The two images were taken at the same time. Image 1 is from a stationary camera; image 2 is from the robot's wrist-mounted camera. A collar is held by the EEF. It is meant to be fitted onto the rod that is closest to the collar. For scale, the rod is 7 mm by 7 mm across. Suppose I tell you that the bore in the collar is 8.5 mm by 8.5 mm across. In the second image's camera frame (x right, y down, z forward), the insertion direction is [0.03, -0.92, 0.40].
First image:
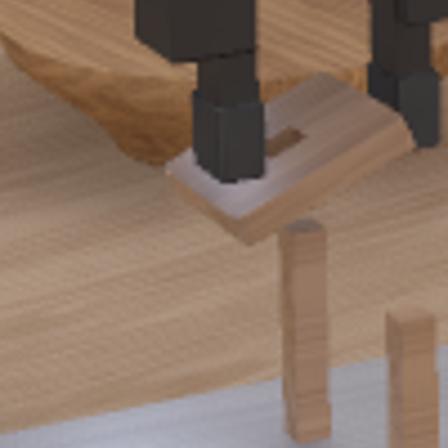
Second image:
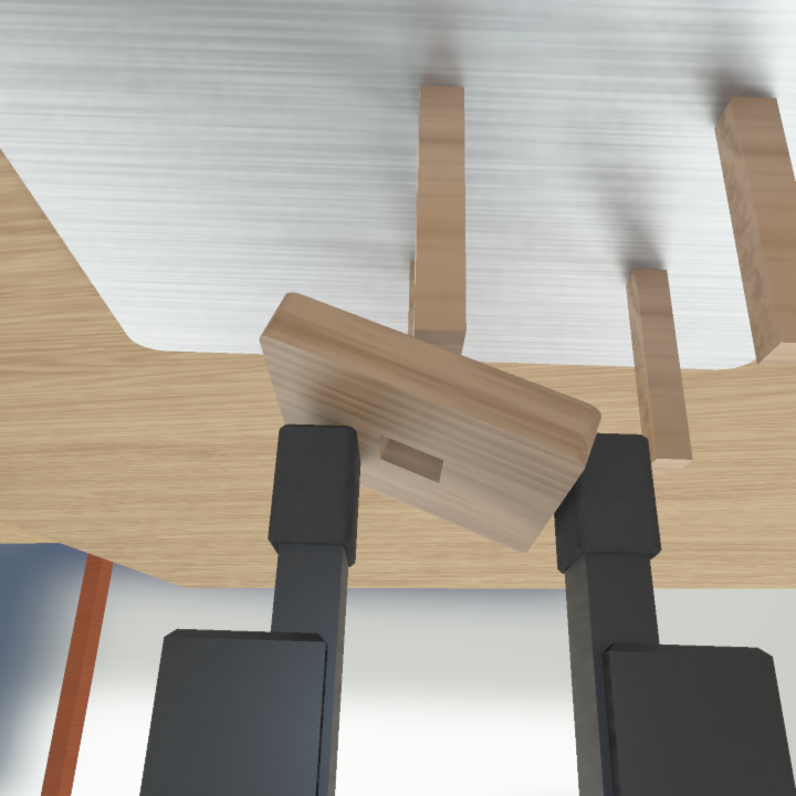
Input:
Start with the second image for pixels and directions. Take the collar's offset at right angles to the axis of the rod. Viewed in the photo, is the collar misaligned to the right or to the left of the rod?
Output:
Left
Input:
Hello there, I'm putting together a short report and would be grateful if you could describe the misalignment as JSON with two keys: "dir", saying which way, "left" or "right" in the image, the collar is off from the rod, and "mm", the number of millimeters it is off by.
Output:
{"dir": "left", "mm": 1}
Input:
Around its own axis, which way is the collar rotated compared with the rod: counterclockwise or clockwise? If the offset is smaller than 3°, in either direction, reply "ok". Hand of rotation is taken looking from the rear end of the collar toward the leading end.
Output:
ok
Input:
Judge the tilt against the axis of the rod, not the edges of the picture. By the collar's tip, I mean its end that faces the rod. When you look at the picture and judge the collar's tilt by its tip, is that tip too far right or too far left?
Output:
The tip is too far right.
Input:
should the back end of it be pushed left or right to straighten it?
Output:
right
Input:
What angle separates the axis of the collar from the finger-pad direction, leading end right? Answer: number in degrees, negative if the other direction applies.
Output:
22
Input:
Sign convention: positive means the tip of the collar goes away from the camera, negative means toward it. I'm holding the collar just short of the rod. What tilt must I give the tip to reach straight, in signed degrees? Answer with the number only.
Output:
-4
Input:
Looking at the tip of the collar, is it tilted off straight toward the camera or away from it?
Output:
Away
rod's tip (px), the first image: (302, 225)
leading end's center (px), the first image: (294, 170)
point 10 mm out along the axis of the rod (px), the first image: (300, 177)
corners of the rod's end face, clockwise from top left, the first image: (278, 223), (311, 217), (325, 228), (292, 234)
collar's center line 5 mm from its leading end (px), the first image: (284, 149)
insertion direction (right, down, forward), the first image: [0.02, 0.96, 0.29]
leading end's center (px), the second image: (430, 416)
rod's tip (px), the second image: (438, 342)
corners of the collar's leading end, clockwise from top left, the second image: (284, 286), (607, 408), (539, 515), (313, 422)
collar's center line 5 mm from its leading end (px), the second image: (415, 449)
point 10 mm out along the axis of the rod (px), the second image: (437, 409)
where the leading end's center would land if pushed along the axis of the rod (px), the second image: (431, 340)
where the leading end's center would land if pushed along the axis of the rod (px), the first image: (295, 226)
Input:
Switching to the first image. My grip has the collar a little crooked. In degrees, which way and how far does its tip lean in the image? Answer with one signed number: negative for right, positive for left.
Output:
-21°
